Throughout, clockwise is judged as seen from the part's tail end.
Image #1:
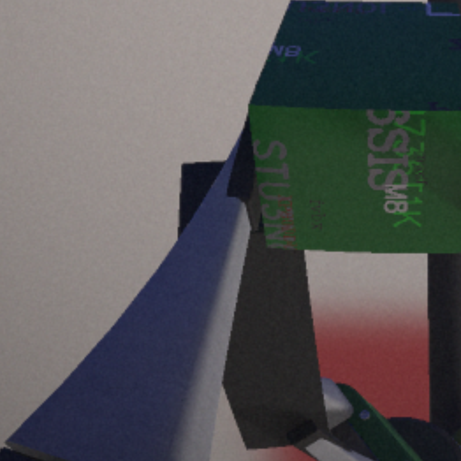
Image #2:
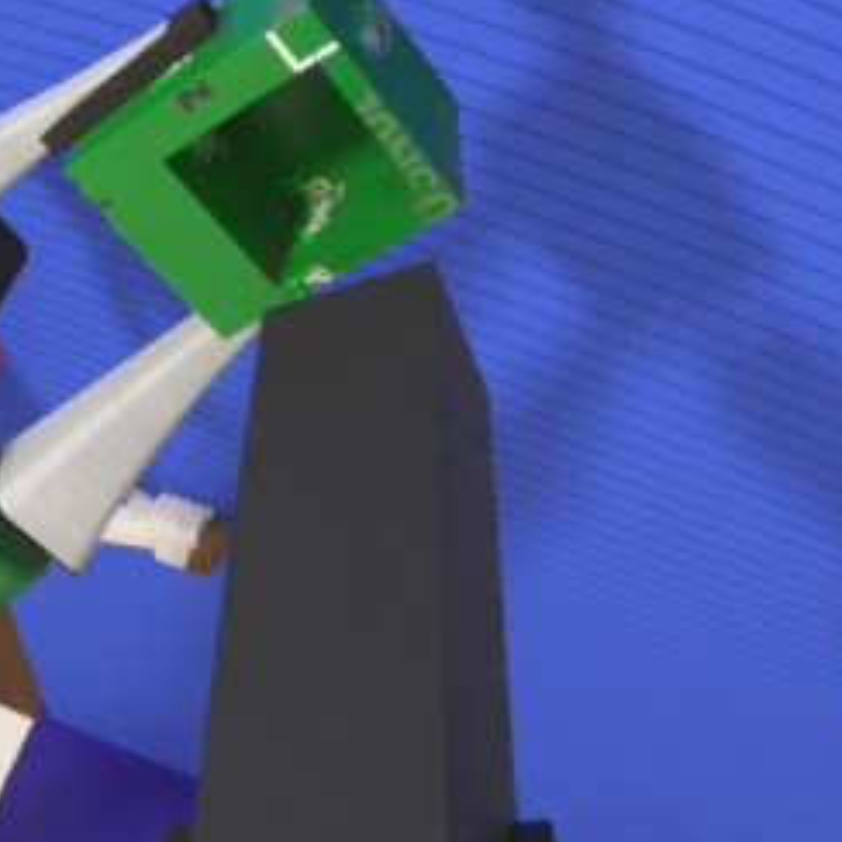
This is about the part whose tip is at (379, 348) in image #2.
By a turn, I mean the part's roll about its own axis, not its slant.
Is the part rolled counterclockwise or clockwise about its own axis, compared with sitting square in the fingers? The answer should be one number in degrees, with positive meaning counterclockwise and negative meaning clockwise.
+20

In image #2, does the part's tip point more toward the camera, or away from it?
Away

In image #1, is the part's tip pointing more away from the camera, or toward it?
Toward
